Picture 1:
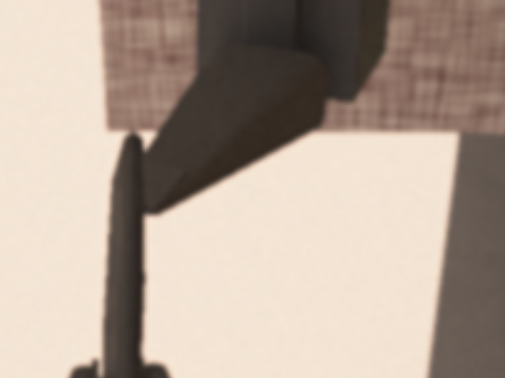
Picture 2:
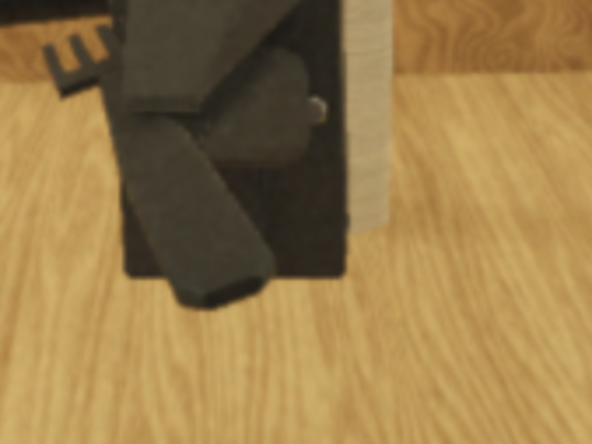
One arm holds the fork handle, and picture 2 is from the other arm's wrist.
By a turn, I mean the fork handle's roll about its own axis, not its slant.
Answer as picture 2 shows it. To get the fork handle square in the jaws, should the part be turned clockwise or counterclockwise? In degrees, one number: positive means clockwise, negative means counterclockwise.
16.7

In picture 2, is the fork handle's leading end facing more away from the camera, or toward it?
toward

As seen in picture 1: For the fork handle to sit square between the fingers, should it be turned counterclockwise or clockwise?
counterclockwise

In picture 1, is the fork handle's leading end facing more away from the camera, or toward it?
away
